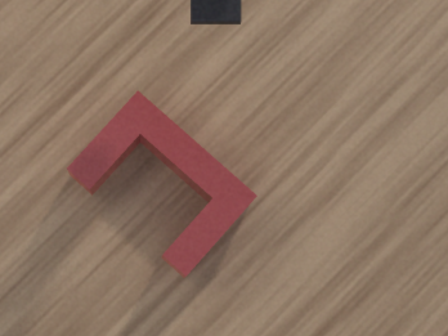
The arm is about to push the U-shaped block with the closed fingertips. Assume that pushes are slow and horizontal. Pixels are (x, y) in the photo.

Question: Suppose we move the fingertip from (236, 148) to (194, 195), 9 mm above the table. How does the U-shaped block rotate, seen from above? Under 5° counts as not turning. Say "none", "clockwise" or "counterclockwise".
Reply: clockwise
